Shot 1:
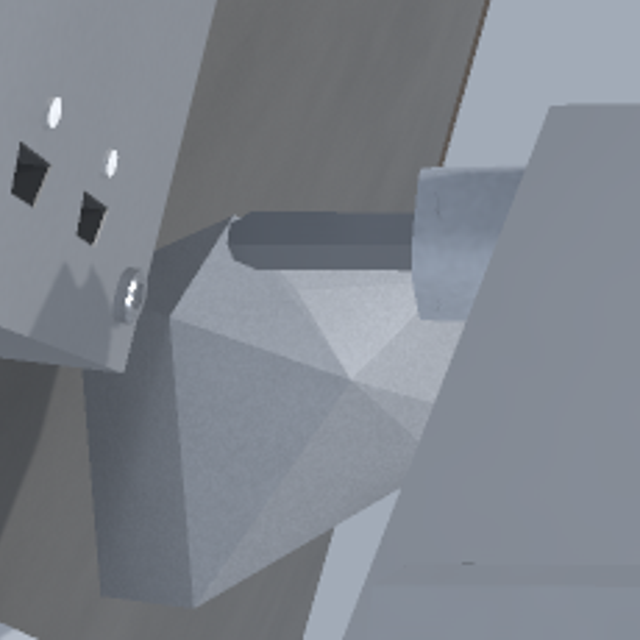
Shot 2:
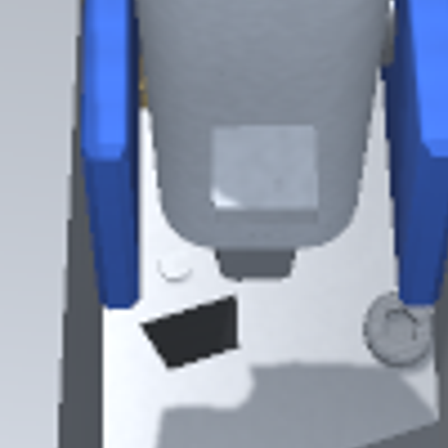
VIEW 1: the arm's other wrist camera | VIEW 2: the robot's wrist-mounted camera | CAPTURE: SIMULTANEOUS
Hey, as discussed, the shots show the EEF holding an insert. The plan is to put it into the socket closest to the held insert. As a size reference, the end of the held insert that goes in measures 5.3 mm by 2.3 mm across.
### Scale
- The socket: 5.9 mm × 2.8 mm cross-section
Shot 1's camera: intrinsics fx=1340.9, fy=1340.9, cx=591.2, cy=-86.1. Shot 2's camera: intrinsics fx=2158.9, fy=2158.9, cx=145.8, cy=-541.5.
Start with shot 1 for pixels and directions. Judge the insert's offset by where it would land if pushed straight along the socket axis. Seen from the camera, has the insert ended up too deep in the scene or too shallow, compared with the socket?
Too deep
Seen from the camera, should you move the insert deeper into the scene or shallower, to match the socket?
Shallower
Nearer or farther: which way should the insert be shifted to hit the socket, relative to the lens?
Nearer
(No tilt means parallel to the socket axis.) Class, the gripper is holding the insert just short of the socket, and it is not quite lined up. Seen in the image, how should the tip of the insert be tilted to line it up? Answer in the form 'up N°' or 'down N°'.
up 7°
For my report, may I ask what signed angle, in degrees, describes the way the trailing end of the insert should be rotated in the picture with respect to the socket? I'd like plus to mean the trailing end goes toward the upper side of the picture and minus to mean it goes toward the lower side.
-7°
